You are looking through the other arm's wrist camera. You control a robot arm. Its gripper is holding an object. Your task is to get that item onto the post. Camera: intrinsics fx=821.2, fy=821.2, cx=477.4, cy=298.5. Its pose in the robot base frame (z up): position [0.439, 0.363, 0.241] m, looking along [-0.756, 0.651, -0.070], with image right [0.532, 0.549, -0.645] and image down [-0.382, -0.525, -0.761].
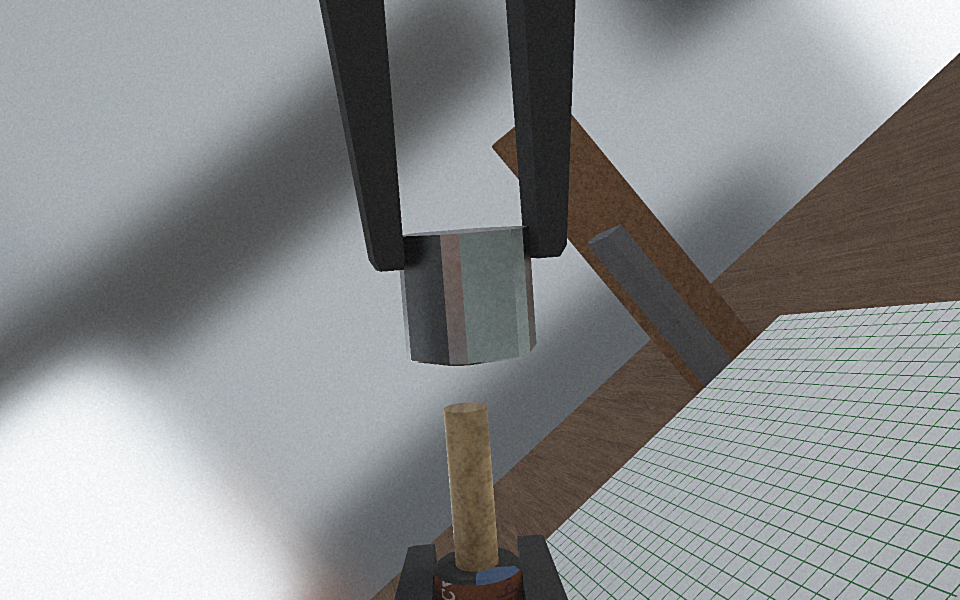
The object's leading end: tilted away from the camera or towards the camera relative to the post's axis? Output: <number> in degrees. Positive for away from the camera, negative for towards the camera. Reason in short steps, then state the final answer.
If it were straight, the object would be seen about 81° from end-on
It's seen about 80° from end-on
Its back end leans 81 - 80 = 1° towards the camera, so its leading end points away from the camera
Answer: 1
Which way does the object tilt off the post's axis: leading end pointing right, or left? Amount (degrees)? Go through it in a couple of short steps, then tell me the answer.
Leading end at [472, 352]
10 mm back along its center line: [468, 289]
If it were straight, that would be at [468, 288]
The difference has a component of 0.1 px right
At about 6.47 px/mm, that's 0.1 / 6.47 = 0.0 mm
Its back end leans asin(0.0 / 10) = 0° that way
Answer: 0°
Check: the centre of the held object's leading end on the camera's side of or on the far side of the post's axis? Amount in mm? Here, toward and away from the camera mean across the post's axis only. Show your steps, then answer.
Leading end at [472, 352], post at [465, 407]
Gap along the axis ≈ 8.2 mm
Pushed straight on, it lands at [476, 404]
Its miss has a component of 2.3 px away from the camera
Scale that way ≈ 1.42 px/mm
Offset = 2.3 / 1.42 = 1.6 mm
Answer: far side, 1.6 mm
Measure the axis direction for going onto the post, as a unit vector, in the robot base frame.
[-0.41, -0.42, -0.81]
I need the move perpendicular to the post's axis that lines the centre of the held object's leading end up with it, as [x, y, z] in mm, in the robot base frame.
[0.2, -2.2, 1.0]
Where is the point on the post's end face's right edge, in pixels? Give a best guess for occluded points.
[487, 405]
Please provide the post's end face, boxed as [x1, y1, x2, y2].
[443, 402, 487, 412]
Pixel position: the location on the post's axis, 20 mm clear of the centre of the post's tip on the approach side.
[455, 278]
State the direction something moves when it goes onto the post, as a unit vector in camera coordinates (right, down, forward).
[0.07, 0.99, 0.09]
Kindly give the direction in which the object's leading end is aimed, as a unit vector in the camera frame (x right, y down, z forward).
[0.07, 0.99, 0.12]
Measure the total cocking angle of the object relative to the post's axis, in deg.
1°
